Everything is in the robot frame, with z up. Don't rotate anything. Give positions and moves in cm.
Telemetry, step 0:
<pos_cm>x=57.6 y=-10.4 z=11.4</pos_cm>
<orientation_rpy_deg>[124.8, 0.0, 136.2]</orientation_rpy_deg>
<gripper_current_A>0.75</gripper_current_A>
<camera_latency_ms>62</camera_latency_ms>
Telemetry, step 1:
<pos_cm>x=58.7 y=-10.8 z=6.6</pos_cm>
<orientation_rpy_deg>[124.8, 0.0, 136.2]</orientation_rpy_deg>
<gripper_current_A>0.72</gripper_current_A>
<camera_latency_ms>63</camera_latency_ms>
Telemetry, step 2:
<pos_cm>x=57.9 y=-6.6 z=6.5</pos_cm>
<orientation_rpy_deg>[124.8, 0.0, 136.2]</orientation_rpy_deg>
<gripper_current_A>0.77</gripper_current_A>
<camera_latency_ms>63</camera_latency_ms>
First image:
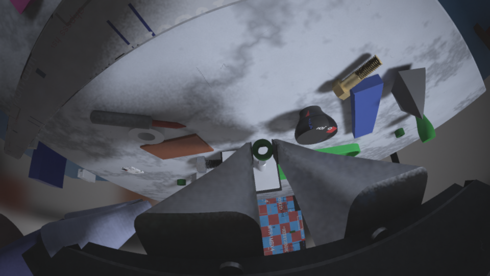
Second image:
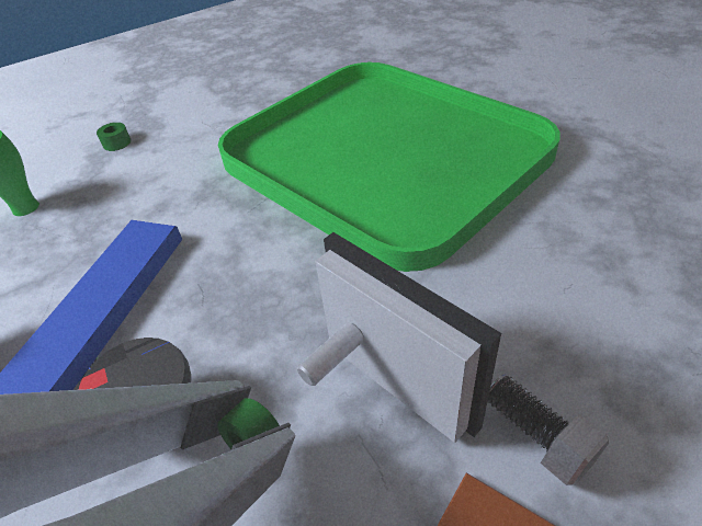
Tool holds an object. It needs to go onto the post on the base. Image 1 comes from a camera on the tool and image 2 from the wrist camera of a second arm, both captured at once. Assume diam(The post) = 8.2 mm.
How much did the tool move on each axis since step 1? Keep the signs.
x=-0.8 y=4.2 z=-0.1
